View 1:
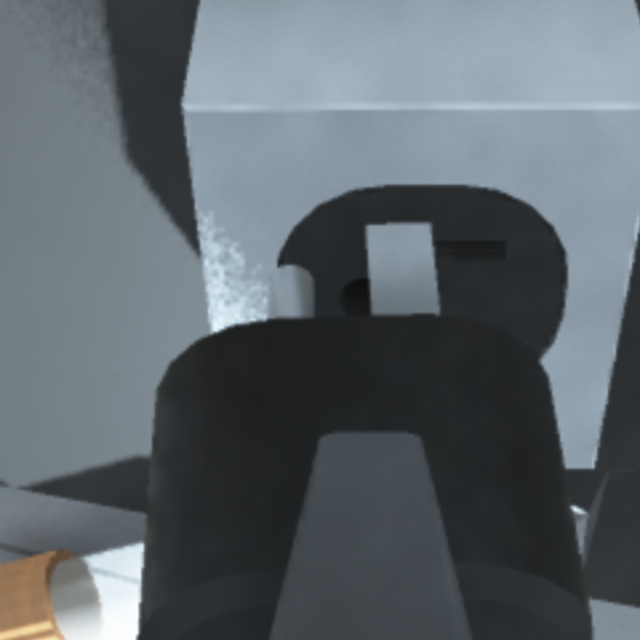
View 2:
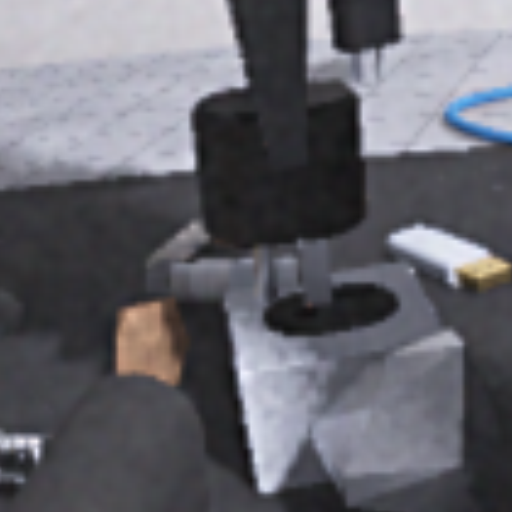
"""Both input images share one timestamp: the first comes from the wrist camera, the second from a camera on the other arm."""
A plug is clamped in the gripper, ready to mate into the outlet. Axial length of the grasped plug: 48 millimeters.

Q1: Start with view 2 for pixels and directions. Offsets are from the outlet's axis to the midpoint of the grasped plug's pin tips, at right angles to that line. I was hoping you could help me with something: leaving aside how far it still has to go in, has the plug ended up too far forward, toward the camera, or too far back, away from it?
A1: back
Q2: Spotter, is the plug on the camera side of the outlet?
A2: No
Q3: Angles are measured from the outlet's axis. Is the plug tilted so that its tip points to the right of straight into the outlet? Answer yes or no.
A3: no
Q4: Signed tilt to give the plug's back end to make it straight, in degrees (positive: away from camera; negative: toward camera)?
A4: +2.9°
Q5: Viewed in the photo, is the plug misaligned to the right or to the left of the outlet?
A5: Left
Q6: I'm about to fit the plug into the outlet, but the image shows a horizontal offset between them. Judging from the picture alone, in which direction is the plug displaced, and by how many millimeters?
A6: Left, 8.1 mm.
